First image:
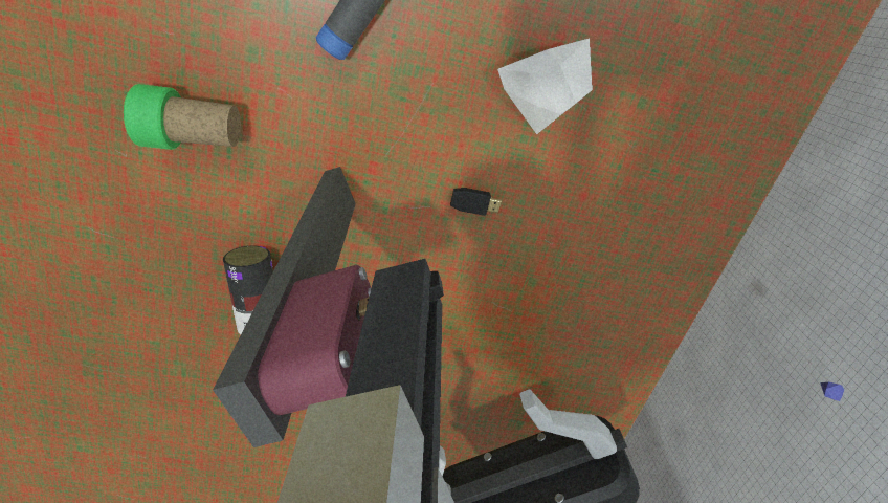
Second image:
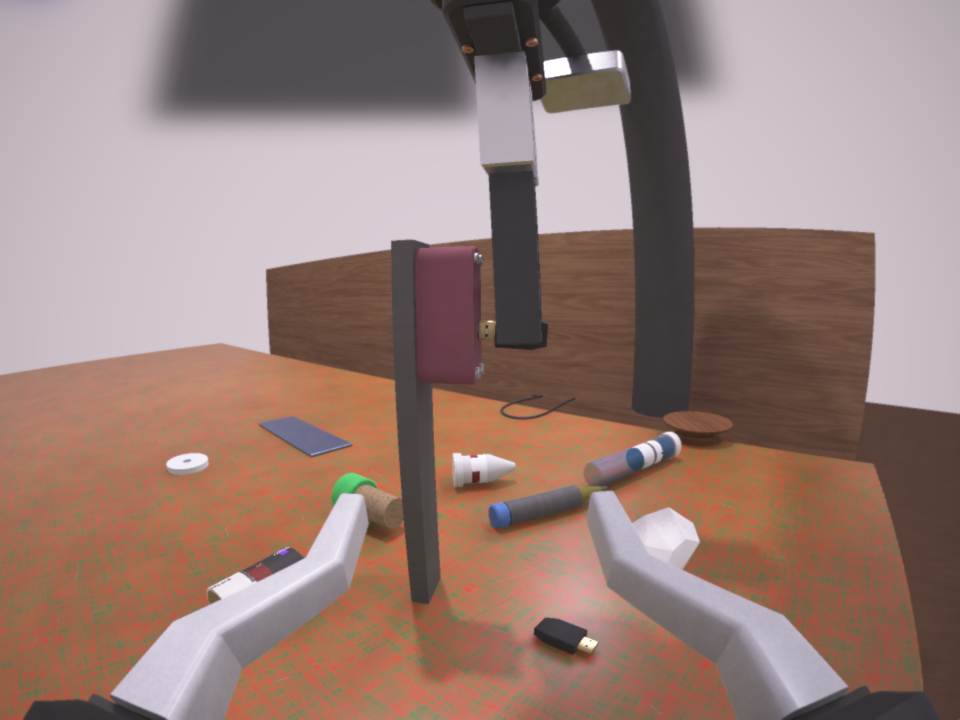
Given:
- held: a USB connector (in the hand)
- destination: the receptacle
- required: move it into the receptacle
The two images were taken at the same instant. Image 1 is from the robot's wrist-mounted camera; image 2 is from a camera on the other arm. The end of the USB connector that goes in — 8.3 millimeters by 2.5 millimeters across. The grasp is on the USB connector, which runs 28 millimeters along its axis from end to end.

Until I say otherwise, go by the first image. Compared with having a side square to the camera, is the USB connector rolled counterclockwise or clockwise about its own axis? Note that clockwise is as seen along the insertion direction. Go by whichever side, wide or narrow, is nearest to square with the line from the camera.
counterclockwise
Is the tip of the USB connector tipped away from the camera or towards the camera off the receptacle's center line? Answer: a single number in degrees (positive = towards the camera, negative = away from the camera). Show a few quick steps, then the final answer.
If it were straight, the USB connector would be seen about 73° from end-on
It's seen about 75° from end-on
Its rear end leans 75 - 73 = 2° away from the camera, so its tip points towards the camera
So: +2
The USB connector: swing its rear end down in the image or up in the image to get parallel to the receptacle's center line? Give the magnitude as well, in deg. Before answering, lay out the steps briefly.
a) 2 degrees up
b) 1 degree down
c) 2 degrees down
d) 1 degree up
Tip at [360, 308]
20 mm back along its center line: [416, 290]
If it were straight, that would be at [417, 292]
The difference has a component of 2.5 px up in the image
At about 3.03 px/mm, that's 2.5 / 3.03 = 0.8 mm
Its rear end leans asin(0.8 / 20) = 2° that way, so its tip points down in the image
So: c
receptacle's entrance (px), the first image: [359, 310]
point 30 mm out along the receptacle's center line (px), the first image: [445, 287]
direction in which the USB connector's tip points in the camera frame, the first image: [-0.95, 0.30, 0.06]
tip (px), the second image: [479, 330]
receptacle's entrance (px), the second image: [478, 328]
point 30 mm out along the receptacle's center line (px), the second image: [550, 329]
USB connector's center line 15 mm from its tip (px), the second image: [515, 332]
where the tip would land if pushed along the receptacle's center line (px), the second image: [478, 330]
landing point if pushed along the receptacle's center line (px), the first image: [359, 308]
